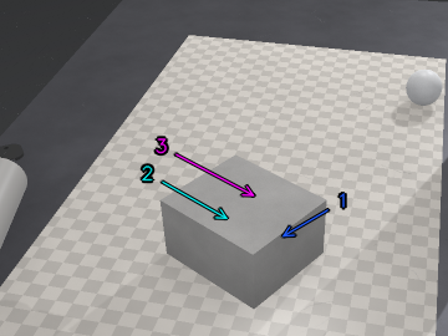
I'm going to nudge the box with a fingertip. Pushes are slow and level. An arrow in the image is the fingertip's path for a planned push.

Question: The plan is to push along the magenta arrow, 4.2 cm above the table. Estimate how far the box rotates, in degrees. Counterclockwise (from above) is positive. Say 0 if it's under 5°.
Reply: -27
